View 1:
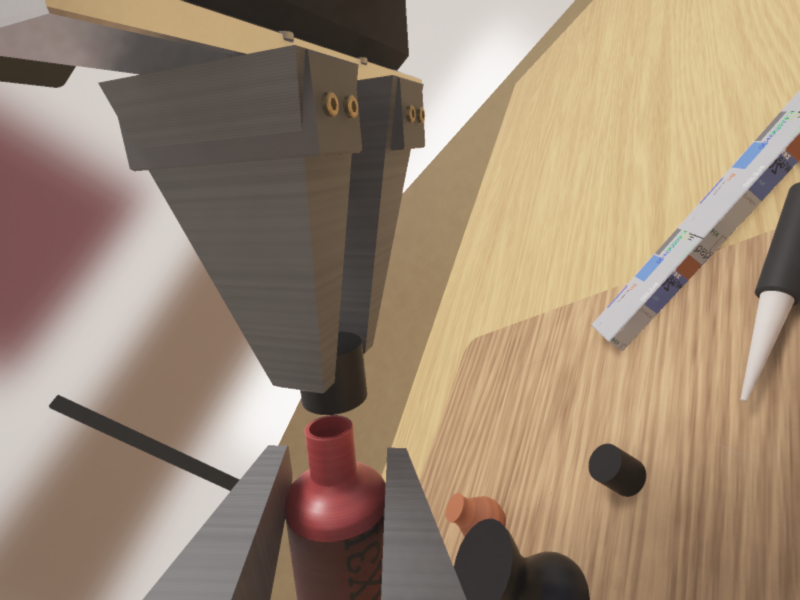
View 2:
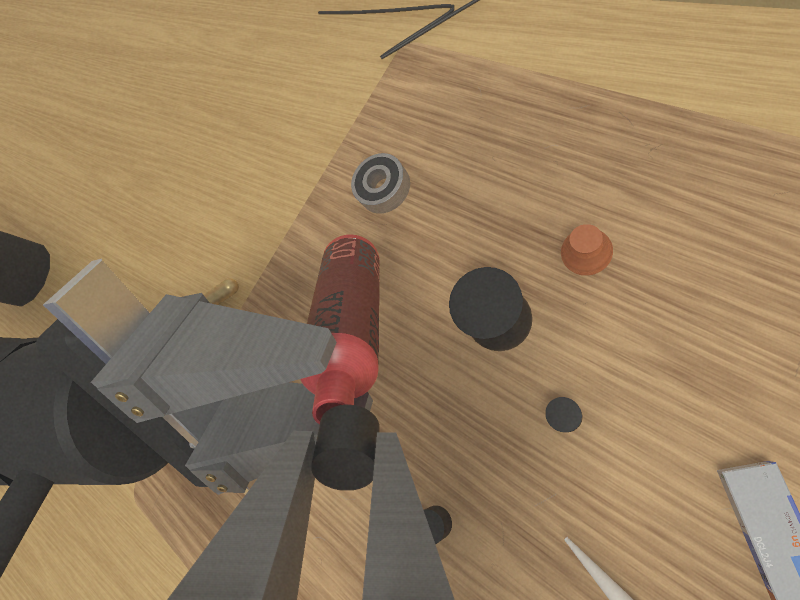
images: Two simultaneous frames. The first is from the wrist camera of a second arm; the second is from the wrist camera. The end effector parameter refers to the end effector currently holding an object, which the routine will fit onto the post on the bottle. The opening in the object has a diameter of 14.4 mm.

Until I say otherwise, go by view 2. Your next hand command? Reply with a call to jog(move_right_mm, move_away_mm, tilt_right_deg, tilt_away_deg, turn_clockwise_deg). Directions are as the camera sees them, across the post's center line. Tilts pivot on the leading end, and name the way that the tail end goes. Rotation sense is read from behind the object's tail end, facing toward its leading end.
jog(-5.9, 1.6, 2, 0, 0)
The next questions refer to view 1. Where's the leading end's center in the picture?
(334, 398)
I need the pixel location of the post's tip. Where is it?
(328, 426)
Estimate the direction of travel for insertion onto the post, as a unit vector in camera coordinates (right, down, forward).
[0.06, 0.97, 0.25]
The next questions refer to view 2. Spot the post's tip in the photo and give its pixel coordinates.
(332, 414)
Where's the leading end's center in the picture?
(349, 425)
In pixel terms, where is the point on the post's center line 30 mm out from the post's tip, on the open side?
(322, 495)
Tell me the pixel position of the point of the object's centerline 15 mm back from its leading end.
(344, 464)
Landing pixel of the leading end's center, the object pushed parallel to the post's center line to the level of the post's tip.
(350, 412)
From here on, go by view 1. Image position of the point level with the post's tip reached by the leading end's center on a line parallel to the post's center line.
(336, 415)
